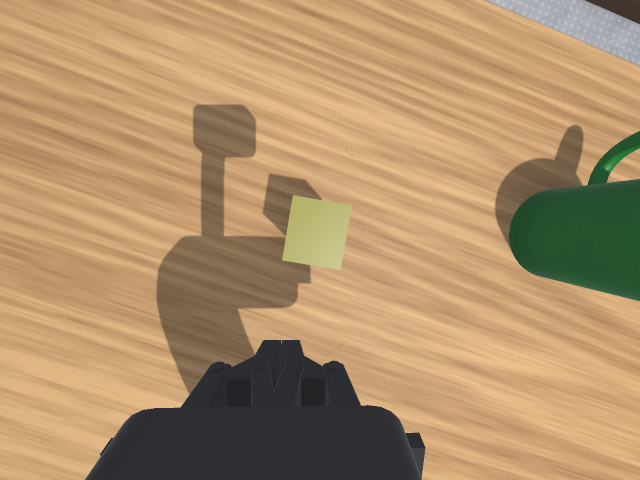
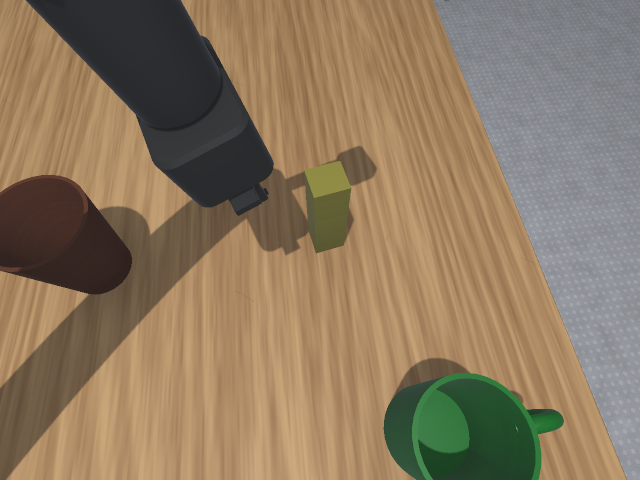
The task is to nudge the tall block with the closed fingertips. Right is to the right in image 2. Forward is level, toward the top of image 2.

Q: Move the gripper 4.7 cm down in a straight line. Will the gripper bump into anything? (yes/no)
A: no
